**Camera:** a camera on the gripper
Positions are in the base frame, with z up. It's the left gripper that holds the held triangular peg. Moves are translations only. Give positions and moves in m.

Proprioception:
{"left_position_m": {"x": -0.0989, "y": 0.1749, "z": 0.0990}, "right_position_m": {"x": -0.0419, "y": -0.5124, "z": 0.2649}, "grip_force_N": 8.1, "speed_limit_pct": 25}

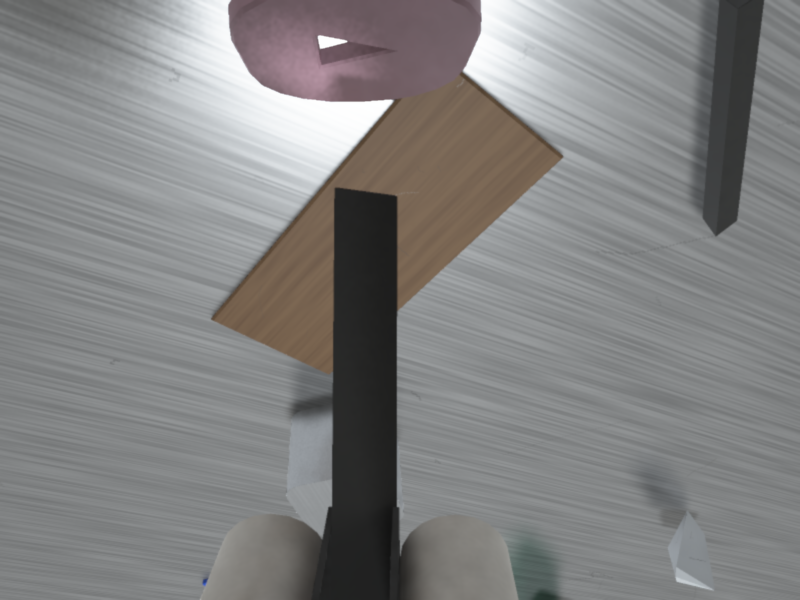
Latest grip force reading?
8.1 N
